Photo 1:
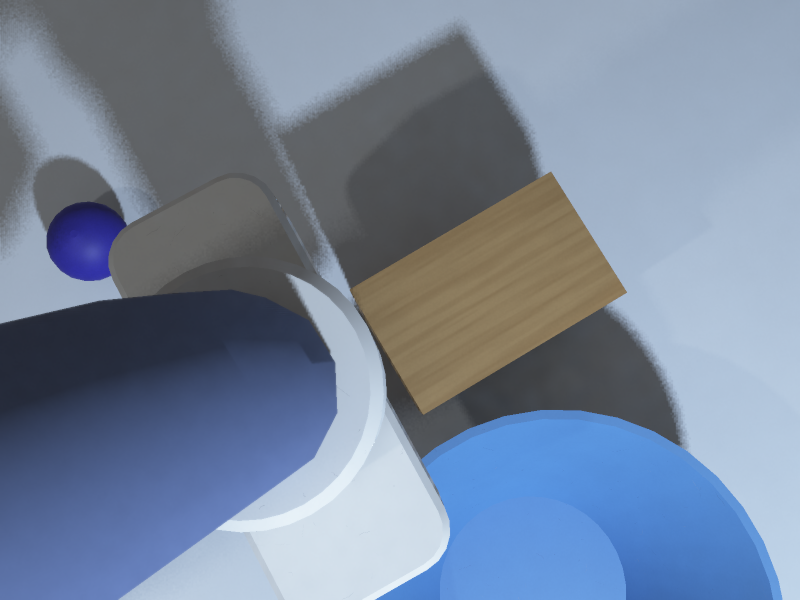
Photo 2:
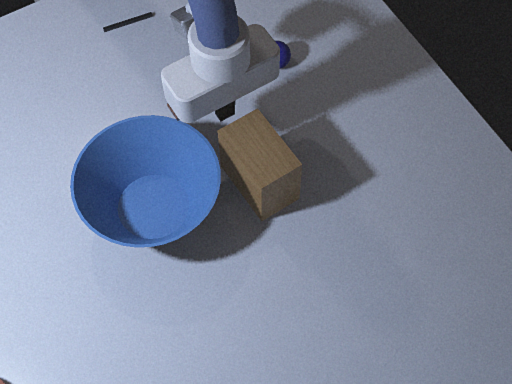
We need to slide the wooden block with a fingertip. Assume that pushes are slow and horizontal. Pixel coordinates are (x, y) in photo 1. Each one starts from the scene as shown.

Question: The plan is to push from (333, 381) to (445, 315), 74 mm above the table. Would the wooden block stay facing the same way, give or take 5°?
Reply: Yes.

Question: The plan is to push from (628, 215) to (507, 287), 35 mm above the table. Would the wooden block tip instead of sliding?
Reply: No.
